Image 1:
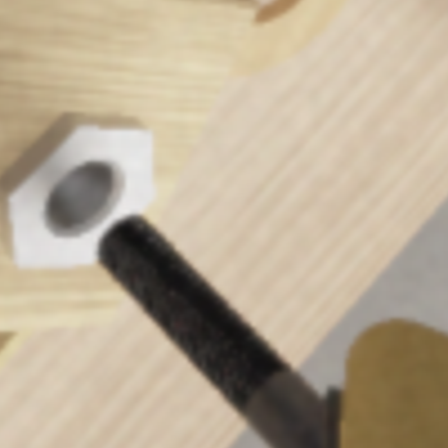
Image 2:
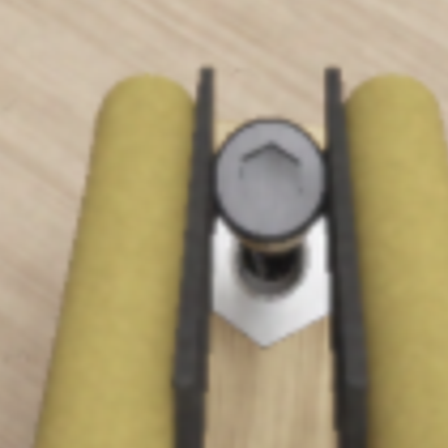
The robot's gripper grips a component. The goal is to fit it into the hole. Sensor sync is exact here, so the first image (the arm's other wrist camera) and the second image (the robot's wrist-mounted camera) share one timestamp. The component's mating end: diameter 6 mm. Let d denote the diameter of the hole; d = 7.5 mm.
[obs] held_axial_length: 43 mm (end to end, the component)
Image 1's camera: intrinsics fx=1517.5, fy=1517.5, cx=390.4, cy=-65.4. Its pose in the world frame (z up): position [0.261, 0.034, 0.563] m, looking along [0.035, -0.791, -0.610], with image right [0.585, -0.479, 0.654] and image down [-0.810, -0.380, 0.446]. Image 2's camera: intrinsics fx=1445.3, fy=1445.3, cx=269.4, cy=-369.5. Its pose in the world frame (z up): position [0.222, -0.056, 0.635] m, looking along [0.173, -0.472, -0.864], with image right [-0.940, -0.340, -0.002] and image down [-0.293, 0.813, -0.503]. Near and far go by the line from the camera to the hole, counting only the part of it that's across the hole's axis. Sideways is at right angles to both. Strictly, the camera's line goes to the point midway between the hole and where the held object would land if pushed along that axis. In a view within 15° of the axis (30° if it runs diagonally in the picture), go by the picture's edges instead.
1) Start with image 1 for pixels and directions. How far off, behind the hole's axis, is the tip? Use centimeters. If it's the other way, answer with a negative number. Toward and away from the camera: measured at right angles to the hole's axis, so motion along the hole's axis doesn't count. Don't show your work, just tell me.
-0.02

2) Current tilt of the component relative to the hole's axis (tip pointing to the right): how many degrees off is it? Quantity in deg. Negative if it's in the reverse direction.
0

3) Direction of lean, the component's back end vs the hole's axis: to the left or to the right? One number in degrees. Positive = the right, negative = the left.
0
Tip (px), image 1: [121, 239]
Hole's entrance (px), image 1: [85, 198]
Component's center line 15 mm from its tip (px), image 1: [217, 339]
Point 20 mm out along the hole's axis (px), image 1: [208, 327]
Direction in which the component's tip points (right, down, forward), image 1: [-0.65, -0.45, 0.61]
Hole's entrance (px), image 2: [269, 256]
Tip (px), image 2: [269, 251]
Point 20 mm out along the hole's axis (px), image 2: [269, 229]
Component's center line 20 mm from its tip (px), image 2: [269, 222]
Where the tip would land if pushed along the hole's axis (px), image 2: [270, 259]
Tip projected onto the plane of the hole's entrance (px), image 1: [82, 198]

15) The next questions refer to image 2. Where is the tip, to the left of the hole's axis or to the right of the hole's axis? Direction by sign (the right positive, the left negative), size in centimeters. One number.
0.00
